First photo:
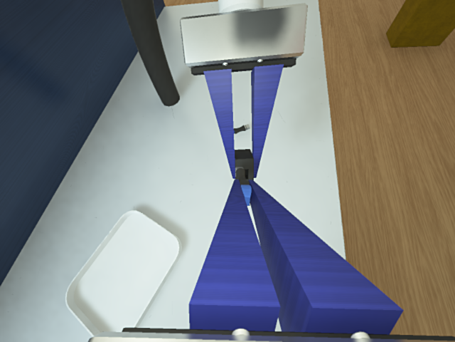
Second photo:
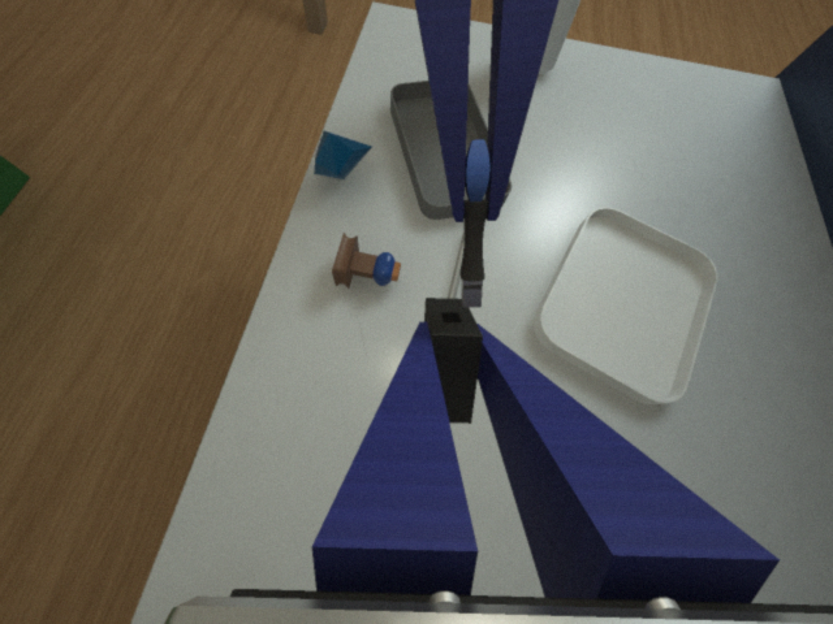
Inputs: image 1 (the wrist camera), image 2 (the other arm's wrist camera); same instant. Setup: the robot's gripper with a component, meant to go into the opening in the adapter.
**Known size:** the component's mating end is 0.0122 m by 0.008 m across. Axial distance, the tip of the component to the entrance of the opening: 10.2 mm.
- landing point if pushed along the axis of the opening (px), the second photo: (468, 323)
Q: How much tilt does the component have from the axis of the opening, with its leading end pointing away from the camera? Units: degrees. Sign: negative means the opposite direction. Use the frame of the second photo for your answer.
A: 0
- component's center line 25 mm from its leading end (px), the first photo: (241, 180)
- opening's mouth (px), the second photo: (451, 316)
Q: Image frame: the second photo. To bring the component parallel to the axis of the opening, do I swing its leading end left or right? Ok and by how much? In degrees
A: 4° left
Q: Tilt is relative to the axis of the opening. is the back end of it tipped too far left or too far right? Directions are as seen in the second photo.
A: left
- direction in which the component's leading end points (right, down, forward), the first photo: [0.01, -0.35, 0.94]
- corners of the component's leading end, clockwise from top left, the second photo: (461, 298), (478, 298), (480, 307), (463, 307)
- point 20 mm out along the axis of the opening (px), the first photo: (245, 180)
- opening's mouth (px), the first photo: (244, 174)
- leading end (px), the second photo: (470, 302)
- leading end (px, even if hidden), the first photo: (238, 171)
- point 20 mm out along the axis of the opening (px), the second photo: (454, 277)
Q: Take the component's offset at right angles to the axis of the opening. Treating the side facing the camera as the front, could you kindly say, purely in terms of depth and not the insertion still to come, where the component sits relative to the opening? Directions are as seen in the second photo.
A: In front of it
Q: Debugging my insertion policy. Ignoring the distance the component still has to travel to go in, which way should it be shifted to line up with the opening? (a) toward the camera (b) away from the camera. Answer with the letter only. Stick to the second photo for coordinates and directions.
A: b
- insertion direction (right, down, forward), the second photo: [-0.03, 0.92, 0.38]
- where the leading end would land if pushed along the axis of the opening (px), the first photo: (238, 168)
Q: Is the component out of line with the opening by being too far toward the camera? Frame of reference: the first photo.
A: Yes
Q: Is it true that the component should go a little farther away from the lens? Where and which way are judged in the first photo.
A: Yes
